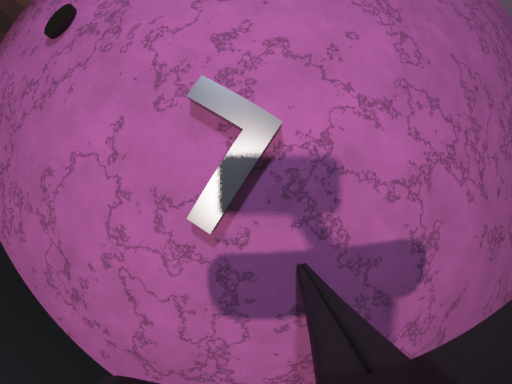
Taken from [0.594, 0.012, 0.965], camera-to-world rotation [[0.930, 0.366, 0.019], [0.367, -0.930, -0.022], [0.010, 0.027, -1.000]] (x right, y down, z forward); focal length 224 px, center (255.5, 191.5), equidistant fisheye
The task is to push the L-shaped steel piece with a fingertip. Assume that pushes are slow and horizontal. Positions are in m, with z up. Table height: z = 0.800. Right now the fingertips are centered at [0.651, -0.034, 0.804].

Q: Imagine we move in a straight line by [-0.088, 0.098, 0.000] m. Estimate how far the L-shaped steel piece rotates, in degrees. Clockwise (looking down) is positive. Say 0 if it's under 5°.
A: -27

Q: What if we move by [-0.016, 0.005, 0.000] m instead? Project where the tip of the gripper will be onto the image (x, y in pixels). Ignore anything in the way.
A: [284, 255]

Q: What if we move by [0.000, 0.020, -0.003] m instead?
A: [311, 243]

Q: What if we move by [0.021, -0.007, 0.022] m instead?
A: [329, 295]
